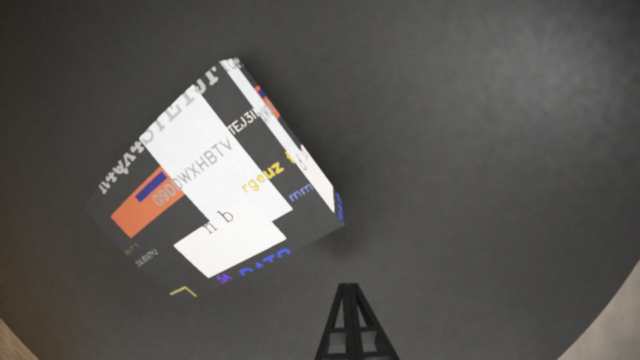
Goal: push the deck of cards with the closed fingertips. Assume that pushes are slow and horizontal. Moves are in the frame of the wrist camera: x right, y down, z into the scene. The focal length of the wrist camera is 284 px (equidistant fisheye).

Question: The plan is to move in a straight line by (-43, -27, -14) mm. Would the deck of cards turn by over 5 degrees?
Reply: No

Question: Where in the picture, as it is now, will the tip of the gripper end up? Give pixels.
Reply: (231, 227)

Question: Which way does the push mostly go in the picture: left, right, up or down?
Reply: left

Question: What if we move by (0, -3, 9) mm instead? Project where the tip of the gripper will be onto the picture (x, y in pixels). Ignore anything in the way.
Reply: (346, 272)
